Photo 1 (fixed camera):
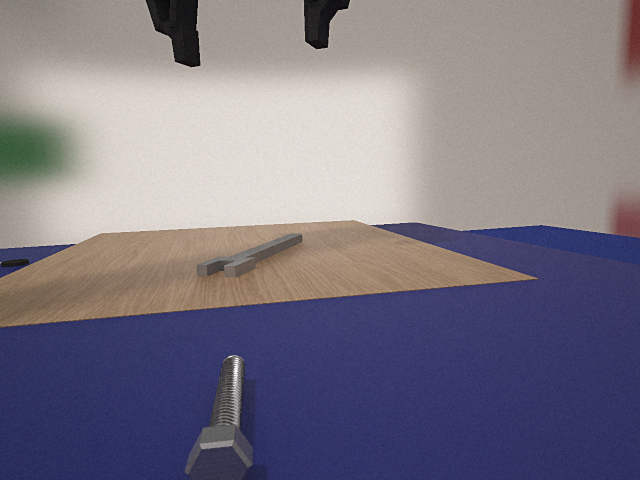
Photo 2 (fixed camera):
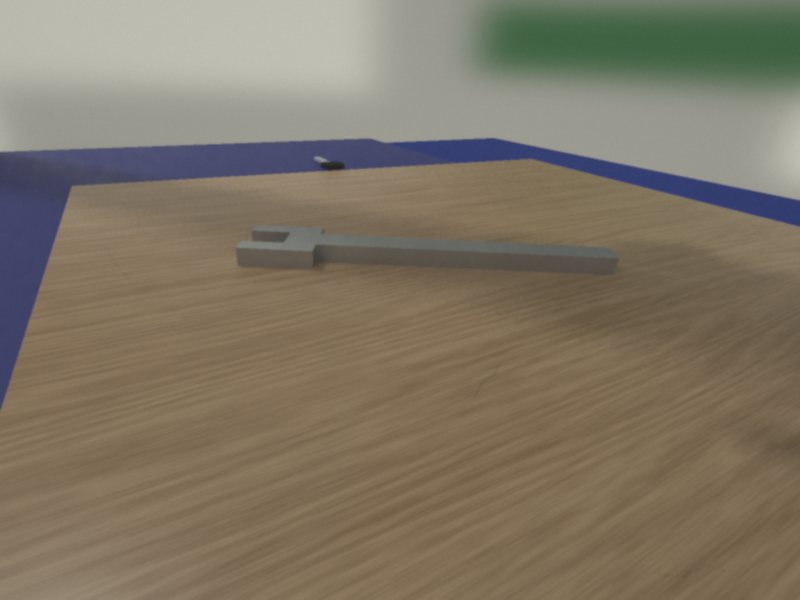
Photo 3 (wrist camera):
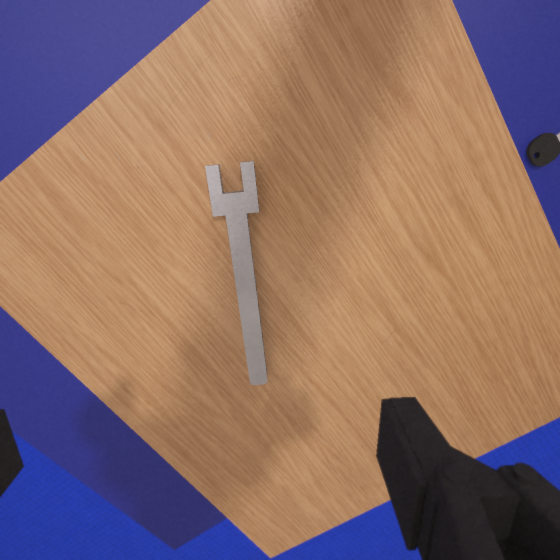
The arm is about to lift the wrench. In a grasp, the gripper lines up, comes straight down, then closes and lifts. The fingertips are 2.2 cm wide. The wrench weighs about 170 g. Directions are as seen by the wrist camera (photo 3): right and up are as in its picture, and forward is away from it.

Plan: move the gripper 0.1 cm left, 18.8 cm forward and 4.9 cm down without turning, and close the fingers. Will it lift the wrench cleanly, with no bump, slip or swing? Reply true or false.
false

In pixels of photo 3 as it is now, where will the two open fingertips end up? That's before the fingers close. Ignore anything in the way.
(182, 398) and (315, 395)

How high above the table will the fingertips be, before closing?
0.7 cm

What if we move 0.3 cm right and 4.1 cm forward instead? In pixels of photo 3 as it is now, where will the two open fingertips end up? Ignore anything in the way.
(96, 394) and (360, 387)
